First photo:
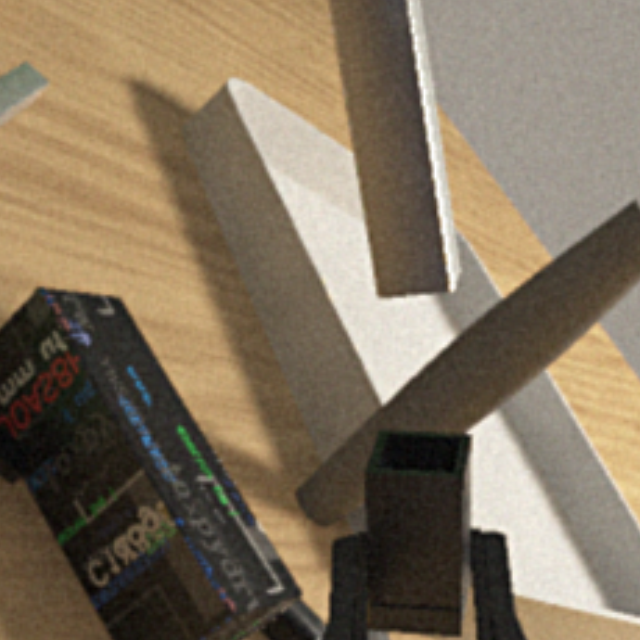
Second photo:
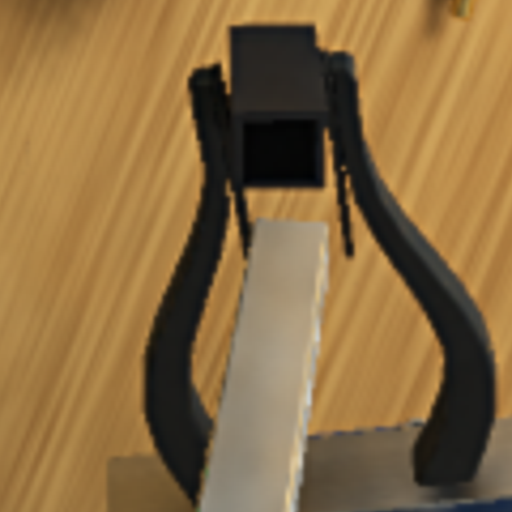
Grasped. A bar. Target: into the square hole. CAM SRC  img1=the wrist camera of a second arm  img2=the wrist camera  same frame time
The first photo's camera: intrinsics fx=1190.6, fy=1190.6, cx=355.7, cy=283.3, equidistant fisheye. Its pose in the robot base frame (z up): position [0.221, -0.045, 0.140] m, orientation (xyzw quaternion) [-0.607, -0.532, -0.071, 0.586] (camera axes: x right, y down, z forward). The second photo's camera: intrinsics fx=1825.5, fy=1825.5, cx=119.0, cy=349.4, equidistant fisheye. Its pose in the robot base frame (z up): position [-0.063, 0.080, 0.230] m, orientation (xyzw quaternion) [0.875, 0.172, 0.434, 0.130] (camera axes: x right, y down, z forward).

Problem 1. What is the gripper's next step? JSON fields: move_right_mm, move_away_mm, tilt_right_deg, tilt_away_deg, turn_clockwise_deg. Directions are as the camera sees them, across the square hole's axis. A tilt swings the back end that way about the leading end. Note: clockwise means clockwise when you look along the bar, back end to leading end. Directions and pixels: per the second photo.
{"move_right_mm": -0.1, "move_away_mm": -0.1, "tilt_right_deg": 8, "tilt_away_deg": 3, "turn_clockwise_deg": 0}
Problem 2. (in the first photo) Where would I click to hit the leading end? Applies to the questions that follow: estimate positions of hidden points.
(419, 284)
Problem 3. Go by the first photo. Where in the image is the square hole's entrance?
(420, 452)
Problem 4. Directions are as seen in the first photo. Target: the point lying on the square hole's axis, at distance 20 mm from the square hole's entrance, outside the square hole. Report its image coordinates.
(419, 318)
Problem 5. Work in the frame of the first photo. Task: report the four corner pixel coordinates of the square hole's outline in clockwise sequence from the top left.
(388, 434), (461, 437), (454, 472), (376, 468)
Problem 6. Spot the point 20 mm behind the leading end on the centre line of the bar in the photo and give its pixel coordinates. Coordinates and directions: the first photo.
(396, 134)
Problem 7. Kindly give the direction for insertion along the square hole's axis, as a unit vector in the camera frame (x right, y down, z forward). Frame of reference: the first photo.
[0.03, 0.94, 0.33]
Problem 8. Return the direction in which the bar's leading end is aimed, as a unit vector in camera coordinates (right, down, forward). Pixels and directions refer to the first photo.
[0.16, 0.95, 0.27]
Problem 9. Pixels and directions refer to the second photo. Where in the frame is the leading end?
(290, 252)
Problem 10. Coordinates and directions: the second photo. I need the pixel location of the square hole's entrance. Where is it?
(280, 151)
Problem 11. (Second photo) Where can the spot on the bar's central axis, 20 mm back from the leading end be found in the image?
(275, 340)
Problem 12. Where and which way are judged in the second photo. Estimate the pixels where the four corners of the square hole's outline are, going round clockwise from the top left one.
(243, 120), (317, 120), (315, 181), (243, 182)
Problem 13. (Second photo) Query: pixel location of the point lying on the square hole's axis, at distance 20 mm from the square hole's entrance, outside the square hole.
(287, 231)
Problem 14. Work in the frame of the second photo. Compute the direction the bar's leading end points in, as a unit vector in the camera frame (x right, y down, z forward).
[0.16, -0.59, 0.79]
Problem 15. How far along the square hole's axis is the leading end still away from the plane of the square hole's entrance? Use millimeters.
24.7 mm
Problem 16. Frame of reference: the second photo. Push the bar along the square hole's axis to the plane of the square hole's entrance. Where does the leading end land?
(280, 152)
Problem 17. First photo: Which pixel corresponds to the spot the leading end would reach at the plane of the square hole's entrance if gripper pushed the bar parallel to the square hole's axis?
(420, 453)
